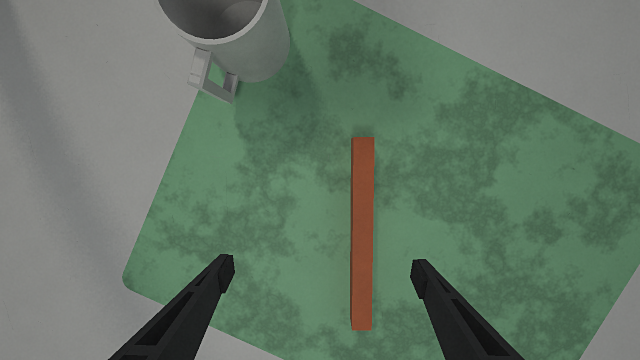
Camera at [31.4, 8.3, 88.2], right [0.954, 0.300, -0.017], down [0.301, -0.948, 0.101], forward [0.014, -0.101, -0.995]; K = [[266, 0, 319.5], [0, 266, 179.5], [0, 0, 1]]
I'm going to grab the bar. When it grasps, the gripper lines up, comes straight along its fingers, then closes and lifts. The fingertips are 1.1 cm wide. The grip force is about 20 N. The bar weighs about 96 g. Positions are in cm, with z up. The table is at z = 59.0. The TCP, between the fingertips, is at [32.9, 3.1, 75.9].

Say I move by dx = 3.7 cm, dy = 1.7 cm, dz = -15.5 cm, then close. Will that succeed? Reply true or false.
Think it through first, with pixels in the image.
Open fingertips: [321, 198] and [402, 200]
Their height above the table: 1.5 cm
Way in: clear.
The fingers overlap it by 1.2 cm from their tips.
Width at the pads: 2.1 cm
Once gripped, the pads press on it head-on.
Weight: about 96 g
Center of mass: [361, 233]
The pads can hold that.
Answer: true
